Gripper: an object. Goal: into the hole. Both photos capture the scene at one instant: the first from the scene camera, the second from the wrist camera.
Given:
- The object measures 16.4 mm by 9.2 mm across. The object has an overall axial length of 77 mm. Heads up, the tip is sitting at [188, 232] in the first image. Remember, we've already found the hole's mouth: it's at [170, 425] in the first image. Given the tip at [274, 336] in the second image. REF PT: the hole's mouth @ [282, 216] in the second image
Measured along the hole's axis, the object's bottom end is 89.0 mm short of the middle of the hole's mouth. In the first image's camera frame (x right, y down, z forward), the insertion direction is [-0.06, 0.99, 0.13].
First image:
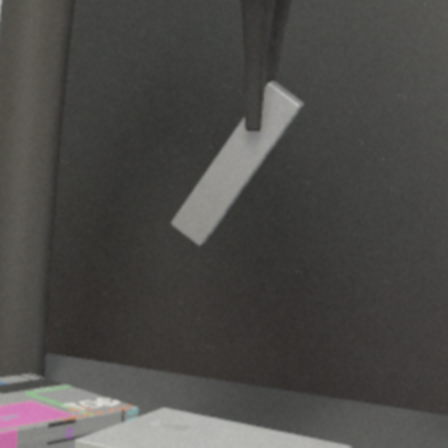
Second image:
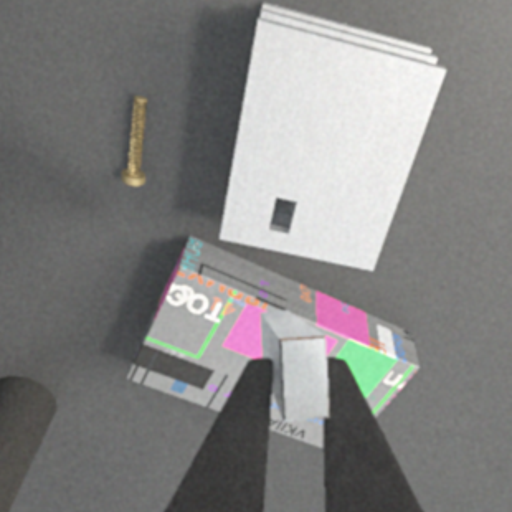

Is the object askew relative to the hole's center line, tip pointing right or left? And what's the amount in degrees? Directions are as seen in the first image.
Left, 29°
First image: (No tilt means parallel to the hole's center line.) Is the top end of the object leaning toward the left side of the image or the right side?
Right side
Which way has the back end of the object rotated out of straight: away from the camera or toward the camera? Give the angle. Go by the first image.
Toward the camera, 18°
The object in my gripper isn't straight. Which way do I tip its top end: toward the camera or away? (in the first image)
Away from the camera.
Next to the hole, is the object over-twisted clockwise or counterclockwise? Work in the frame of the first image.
counterclockwise
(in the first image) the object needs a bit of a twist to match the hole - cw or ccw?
cw
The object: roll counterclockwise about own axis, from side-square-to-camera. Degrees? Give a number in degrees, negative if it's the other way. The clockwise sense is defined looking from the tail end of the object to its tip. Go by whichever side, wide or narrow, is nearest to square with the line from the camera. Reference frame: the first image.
-8
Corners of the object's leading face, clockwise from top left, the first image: [171, 224], [177, 220], [204, 241], [198, 245]
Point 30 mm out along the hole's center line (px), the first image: [174, 361]
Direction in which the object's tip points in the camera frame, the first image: [-0.53, 0.75, 0.39]
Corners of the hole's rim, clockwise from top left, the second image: [276, 197], [297, 201], [289, 234], [268, 229]
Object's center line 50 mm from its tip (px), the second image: [290, 358]
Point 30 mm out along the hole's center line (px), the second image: [280, 250]
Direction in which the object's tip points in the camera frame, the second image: [-0.14, -0.04, 0.99]
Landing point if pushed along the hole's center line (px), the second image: [284, 210]
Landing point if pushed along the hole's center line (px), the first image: [175, 426]
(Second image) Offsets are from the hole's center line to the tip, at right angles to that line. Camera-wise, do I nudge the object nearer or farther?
farther
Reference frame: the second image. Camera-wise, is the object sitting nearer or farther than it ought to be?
nearer
